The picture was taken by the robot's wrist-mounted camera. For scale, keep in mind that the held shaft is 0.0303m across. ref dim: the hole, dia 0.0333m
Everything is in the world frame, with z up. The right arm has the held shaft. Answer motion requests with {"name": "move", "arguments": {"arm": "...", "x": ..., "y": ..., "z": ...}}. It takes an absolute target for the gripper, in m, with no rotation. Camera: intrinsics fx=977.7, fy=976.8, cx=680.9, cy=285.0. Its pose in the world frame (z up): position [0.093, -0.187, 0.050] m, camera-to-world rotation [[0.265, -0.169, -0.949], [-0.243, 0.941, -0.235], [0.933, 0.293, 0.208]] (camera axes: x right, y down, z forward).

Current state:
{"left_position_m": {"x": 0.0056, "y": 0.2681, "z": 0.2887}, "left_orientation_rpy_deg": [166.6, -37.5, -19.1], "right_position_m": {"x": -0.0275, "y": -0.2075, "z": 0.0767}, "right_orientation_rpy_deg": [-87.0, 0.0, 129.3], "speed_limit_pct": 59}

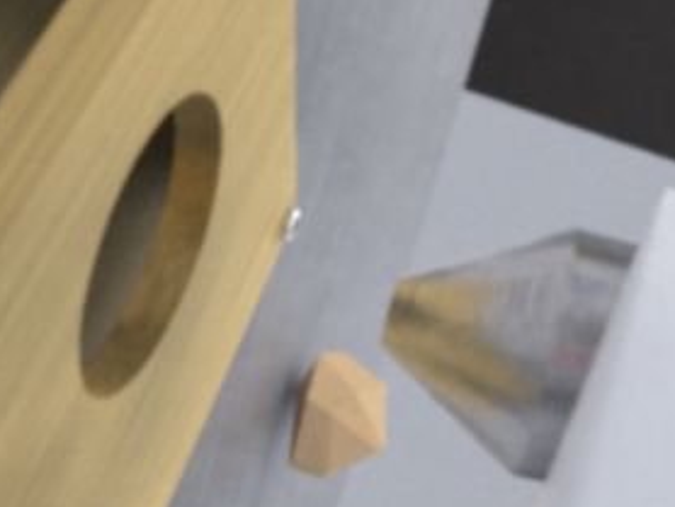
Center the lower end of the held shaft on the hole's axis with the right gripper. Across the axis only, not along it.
{"name": "move", "arguments": {"arm": "right", "x": -0.0204, "y": -0.2066, "z": 0.0767}}

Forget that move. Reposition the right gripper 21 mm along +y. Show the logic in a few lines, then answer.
Now at {"x": -0.0275, "y": -0.2075, "z": 0.0767}
Move by {"x": 0.0000, "y": 0.0210, "z": 0.0000}
x: -0.0275 + 0.0000 = -0.0275
y: -0.2075 + 0.0210 = -0.1865
z: 0.0767 + 0.0000 = 0.0767
So: {"name": "move", "arguments": {"arm": "right", "x": -0.0275, "y": -0.1865, "z": 0.0767}}
